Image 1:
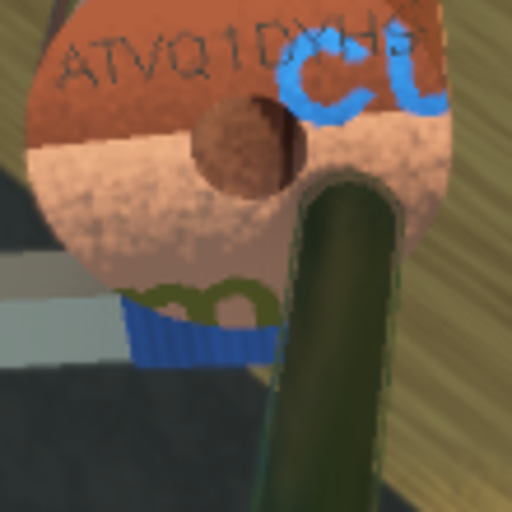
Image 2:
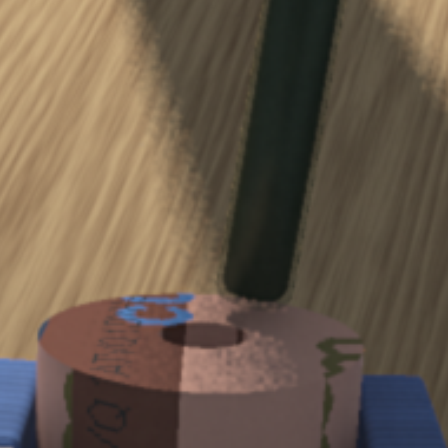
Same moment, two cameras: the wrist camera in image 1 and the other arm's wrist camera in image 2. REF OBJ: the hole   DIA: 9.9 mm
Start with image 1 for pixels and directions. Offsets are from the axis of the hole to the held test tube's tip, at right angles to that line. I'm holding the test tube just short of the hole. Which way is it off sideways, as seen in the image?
Right.
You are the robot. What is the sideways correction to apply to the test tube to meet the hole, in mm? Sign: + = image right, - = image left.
-9 mm
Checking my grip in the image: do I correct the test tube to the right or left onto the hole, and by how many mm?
Left, 9 mm
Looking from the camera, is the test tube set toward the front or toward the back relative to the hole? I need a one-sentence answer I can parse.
It is set toward the back.
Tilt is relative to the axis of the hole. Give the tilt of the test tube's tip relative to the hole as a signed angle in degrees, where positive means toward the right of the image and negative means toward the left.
+4°
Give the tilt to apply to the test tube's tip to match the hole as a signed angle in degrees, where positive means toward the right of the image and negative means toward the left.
-4°
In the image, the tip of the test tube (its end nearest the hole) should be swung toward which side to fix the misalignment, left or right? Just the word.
left
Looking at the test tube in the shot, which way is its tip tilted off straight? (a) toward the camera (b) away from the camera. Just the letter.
a
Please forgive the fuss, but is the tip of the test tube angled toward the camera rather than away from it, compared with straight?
Yes
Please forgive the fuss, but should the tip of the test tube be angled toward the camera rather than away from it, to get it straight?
No
